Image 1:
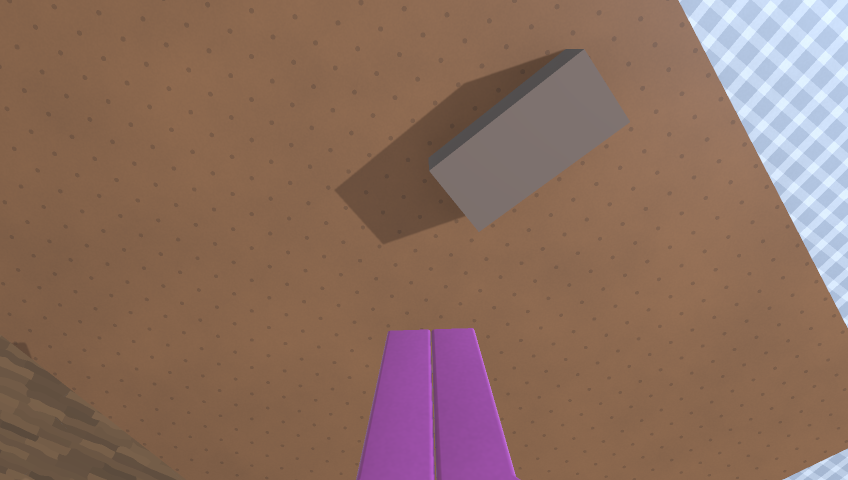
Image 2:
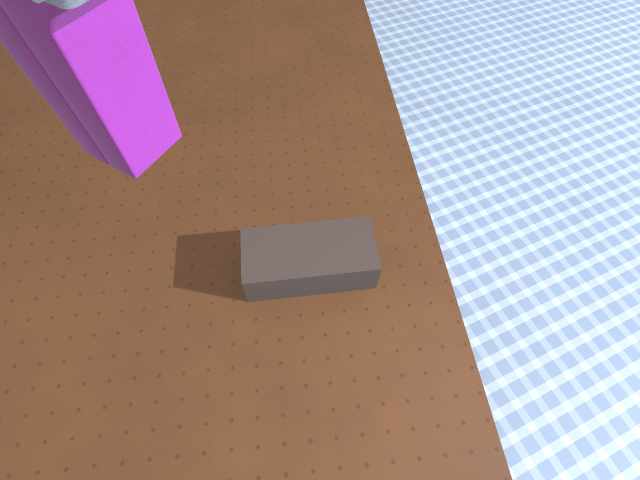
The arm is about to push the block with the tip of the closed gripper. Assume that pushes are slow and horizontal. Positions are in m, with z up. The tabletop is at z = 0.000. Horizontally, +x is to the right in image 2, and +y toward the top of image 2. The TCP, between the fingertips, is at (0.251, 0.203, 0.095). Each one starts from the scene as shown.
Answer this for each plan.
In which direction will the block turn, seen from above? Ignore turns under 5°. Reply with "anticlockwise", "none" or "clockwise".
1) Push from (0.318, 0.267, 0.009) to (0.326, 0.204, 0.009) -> clockwise
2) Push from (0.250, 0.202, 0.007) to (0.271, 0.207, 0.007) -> none
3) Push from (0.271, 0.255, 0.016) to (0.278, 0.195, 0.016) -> anticlockwise
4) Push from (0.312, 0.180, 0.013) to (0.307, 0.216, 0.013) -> anticlockwise
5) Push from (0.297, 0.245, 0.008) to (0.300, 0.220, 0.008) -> clockwise
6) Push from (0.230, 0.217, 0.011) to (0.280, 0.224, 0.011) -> clockwise
